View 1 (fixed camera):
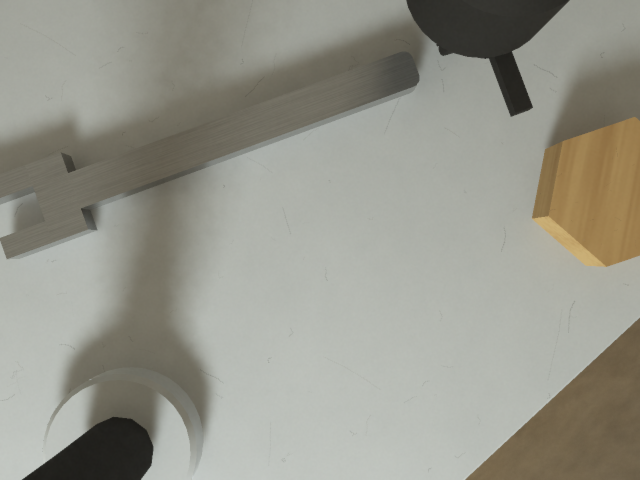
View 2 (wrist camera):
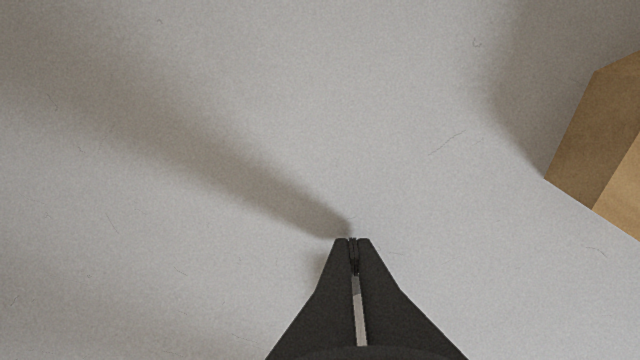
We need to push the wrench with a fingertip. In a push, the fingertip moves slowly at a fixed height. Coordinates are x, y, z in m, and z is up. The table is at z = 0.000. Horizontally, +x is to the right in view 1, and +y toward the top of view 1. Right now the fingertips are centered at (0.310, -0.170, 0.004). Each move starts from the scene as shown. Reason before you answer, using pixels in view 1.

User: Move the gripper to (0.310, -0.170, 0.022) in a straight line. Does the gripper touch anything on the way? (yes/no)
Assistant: Path of the gripper's tip: (445, 40) to (452, 28)
Height above the table: 0.004 m to 0.022 m
Nothing is in the way.
Answer: no

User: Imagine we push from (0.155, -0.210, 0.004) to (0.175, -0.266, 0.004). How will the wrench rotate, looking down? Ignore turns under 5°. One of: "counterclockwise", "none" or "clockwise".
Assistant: Center of mass: (188, 152)
Path: (193, 104) to (226, 194)
Looking along the push, its line passes 0.012 m left of the center of mass.
Pushing on the left turns it clockwise.
Answer: clockwise
